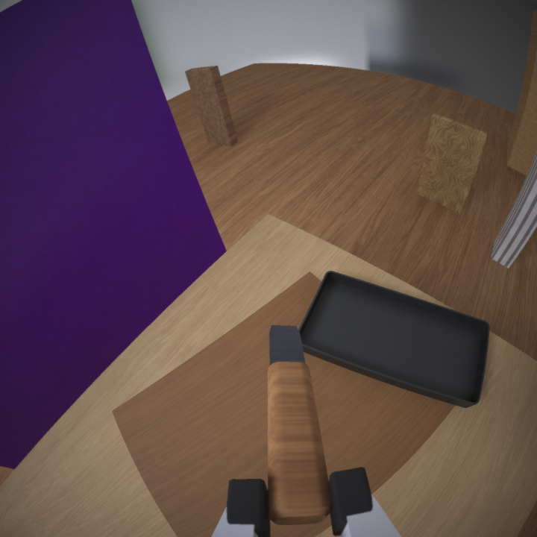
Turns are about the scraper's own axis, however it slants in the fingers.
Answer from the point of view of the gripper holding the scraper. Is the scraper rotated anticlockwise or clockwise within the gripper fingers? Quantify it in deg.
clockwise, 10°

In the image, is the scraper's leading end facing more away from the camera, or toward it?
away

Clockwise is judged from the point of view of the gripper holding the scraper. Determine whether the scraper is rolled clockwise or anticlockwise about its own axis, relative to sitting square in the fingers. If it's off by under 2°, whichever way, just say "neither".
clockwise
